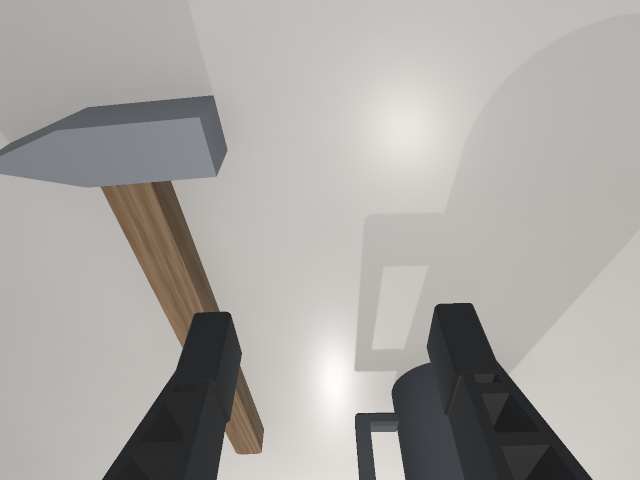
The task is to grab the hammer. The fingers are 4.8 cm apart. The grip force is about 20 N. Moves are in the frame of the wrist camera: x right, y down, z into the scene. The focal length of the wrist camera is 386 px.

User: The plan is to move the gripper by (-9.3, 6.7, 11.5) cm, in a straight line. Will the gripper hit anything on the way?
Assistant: No

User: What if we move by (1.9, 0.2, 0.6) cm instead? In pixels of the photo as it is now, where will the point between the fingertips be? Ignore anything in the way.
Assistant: (402, 332)
